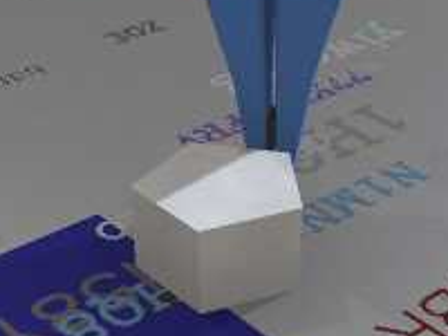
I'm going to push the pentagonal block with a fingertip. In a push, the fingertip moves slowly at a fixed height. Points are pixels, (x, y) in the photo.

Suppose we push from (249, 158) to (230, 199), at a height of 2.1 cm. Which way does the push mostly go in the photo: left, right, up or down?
down

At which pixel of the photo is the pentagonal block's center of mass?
(222, 223)

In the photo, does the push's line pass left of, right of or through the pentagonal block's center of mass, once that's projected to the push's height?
Through it

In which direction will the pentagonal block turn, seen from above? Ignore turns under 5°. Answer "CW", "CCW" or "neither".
neither
